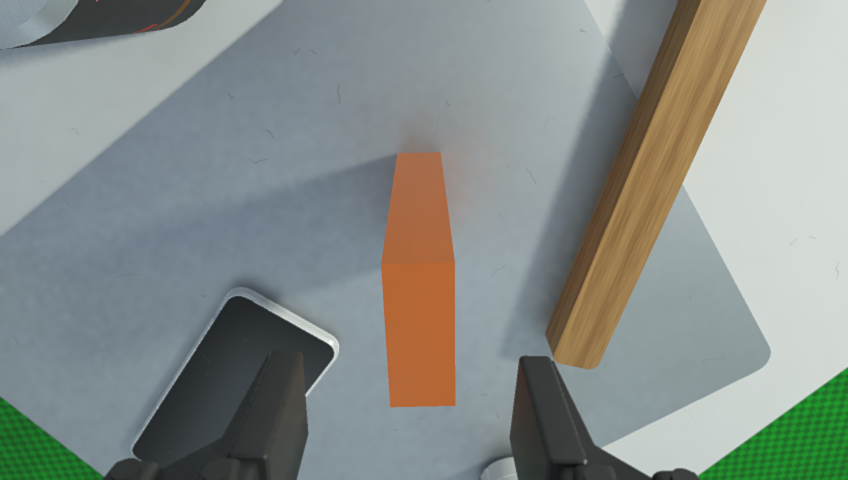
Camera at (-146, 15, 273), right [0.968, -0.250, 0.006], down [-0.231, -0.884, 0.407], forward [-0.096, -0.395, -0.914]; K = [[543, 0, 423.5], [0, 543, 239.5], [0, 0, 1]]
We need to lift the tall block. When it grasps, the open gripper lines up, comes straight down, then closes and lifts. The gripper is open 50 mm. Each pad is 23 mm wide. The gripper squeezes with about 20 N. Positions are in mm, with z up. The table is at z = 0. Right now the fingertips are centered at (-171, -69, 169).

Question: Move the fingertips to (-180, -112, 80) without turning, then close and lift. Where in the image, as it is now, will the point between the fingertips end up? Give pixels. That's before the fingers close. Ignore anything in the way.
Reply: (418, 337)

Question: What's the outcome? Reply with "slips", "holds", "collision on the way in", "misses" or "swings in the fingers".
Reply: holds

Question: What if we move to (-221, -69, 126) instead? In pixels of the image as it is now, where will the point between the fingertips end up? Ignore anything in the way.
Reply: (261, 338)

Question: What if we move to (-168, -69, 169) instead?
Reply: (421, 394)

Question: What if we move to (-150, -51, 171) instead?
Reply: (478, 318)

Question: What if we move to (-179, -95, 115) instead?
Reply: (409, 355)

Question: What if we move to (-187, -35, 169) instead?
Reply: (296, 289)
